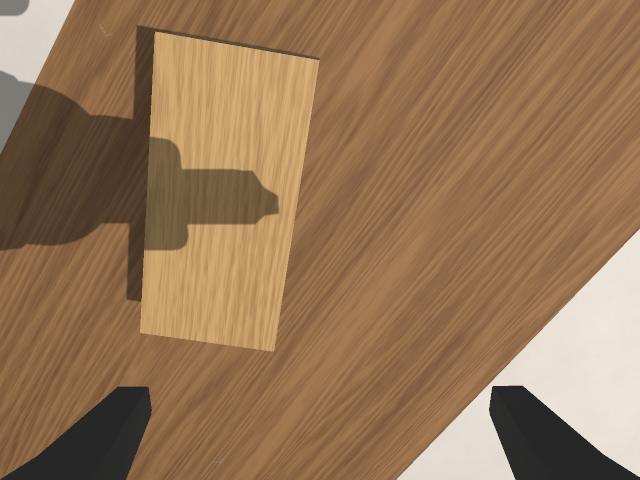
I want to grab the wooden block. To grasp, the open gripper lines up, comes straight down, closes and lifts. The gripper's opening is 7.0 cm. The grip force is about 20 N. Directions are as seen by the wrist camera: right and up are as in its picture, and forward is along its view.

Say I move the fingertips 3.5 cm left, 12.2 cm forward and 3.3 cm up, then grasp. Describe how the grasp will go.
A finger hits the wooden block on the way in.
